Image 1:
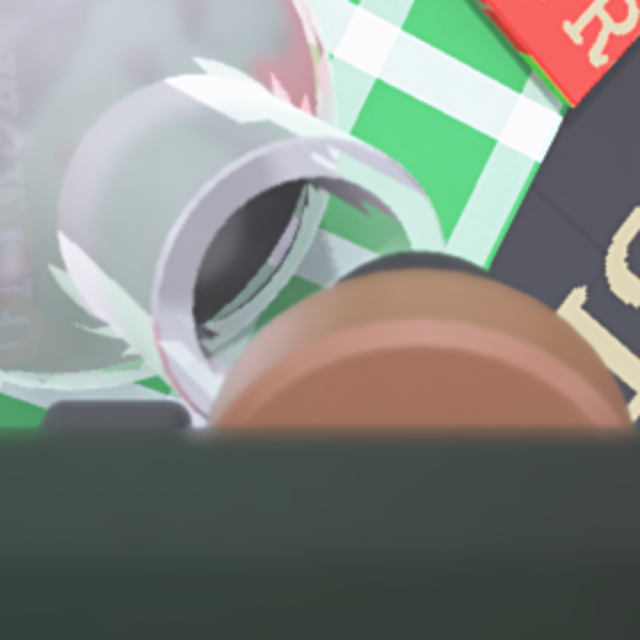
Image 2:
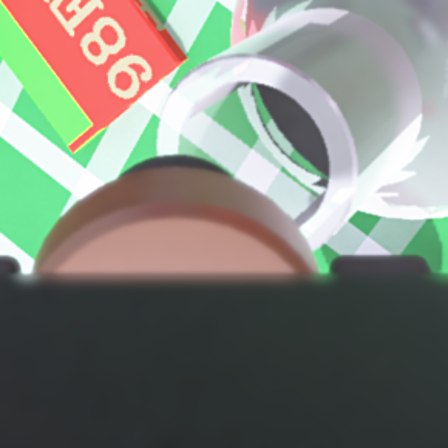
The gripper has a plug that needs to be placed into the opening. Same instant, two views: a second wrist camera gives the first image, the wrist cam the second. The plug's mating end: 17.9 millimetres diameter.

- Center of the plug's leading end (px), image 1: [419, 362]
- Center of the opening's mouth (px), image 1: [307, 294]
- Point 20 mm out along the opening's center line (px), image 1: [425, 379]
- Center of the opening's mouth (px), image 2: [251, 161]
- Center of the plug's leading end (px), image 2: [175, 229]
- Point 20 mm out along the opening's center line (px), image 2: [171, 223]
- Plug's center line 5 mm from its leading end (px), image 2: [175, 249]
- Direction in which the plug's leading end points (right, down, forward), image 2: [0.00, -0.32, 0.95]
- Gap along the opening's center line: 19 mm
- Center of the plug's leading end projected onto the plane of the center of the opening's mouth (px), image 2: [251, 169]
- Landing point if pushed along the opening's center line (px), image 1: [306, 282]

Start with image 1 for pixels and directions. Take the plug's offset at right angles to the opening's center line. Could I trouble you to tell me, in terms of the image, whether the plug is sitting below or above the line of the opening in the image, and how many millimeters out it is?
Above, 1 mm

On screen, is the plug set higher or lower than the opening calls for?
higher

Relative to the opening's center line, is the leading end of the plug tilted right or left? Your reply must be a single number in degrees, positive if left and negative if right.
-27

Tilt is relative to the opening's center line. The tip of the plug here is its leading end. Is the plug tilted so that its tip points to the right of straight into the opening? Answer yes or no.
yes
